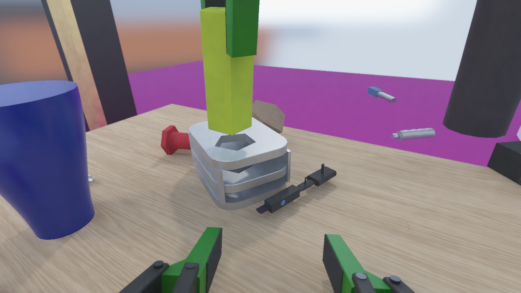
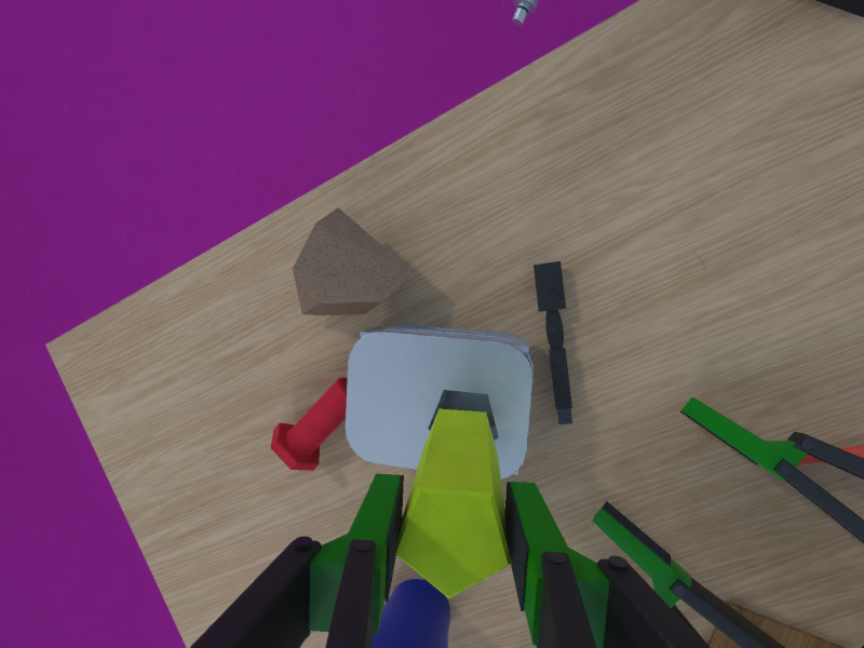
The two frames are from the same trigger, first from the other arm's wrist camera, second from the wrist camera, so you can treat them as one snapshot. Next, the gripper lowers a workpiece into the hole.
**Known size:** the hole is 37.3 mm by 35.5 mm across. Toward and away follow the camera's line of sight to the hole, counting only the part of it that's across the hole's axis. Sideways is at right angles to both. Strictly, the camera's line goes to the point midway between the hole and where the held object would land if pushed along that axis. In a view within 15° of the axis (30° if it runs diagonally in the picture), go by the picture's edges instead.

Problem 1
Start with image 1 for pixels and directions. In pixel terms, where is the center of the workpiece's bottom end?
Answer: (229,125)
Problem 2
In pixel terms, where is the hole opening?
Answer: (234,141)
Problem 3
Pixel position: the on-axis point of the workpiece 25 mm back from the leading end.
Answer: (228,98)
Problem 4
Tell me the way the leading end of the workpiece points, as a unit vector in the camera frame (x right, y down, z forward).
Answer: [-0.04, 0.85, 0.53]
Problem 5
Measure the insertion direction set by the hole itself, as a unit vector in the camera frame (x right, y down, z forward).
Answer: [0.02, 0.90, 0.44]
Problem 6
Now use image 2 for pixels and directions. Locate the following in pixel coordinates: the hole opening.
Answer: (463,421)
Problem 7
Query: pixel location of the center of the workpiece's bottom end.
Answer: (460,441)
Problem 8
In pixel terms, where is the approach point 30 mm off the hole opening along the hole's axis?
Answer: (454,440)
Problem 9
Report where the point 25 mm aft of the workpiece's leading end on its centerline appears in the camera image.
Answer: (459,460)
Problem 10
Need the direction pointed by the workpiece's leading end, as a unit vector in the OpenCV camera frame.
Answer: [0.09, -0.09, 0.99]
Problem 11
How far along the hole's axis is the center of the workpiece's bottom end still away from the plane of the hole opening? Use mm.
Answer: 16.7 mm
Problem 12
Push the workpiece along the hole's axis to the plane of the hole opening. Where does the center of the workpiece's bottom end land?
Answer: (465,430)
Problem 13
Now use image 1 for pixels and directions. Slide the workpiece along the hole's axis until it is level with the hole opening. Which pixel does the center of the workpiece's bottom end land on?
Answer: (231,142)
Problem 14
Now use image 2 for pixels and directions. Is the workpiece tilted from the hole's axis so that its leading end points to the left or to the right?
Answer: left
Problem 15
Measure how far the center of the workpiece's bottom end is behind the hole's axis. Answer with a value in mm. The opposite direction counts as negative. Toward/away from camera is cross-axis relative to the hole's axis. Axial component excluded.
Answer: 3.7
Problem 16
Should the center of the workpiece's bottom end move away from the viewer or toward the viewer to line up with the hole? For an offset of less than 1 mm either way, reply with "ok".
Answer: toward
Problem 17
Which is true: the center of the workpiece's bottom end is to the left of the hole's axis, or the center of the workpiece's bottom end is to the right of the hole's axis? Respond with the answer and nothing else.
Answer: right
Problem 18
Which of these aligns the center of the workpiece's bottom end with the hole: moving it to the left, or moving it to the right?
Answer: left
